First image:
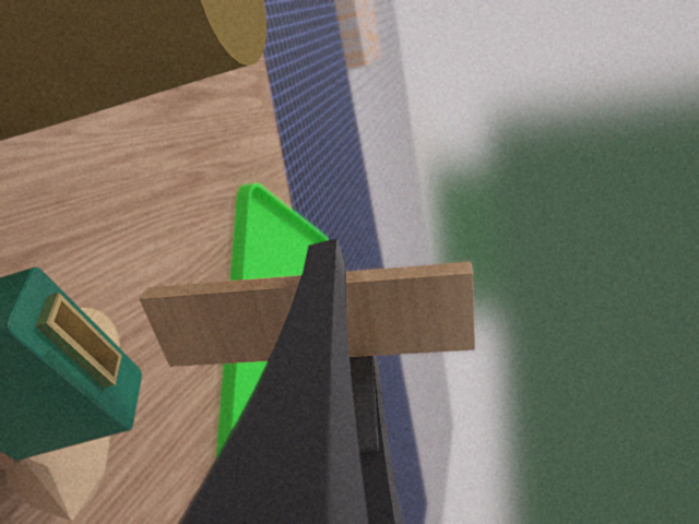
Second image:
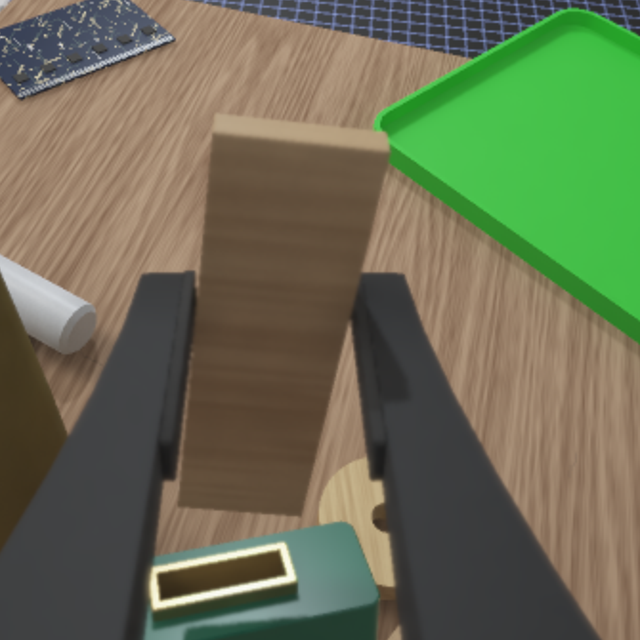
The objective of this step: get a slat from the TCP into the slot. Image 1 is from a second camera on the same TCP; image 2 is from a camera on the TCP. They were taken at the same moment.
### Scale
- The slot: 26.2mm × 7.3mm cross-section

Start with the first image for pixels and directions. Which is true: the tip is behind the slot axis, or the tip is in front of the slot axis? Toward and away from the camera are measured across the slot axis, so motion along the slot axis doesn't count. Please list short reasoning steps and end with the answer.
The first image: tip at (158, 328), slot at (88, 340)
The second image: tip at (240, 501), slot at (221, 574)
Let g be the gap along the axis, d the offset away from the first image's camera, and s the offset downward in the first image
s ≈ 2.1 mm
In the first image it looks 17.3 mm out along the axis: 0.84 g + 0.54 d = 17.3
In the second image it looks 4.5 mm across the axis (right is positive): 0.61 d + 0.8 s = 4.5
Solving: g = 17.6 mm, d = 4.6 mm
So: behind

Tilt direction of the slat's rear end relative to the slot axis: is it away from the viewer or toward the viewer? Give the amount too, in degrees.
toward, 4 degrees

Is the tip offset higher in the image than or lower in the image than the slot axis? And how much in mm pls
lower, 2.1 mm

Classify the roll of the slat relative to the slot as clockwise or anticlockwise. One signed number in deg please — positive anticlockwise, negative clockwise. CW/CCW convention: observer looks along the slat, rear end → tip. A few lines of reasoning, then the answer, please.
Across its tip, its midline runs from (142, 293) to (172, 360)
Matched to the slot, that would run from (138, 300) to (175, 353)
So it's rolled about 13° clockwise
So: -13

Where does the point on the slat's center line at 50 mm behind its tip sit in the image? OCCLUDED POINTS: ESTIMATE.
(334, 316)

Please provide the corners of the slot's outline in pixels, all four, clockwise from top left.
(61, 300), (118, 356), (113, 377), (53, 321)

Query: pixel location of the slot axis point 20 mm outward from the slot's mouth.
(156, 320)

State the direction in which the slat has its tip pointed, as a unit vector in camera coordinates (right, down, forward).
[-0.98, 0.08, 0.16]

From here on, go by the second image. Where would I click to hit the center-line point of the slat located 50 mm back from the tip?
(270, 318)

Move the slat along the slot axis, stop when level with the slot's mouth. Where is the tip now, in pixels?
(242, 562)

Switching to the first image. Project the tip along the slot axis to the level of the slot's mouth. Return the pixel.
(100, 344)

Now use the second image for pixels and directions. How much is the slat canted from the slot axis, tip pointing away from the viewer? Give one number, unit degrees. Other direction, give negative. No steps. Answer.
+10

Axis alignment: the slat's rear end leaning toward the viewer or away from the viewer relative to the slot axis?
toward
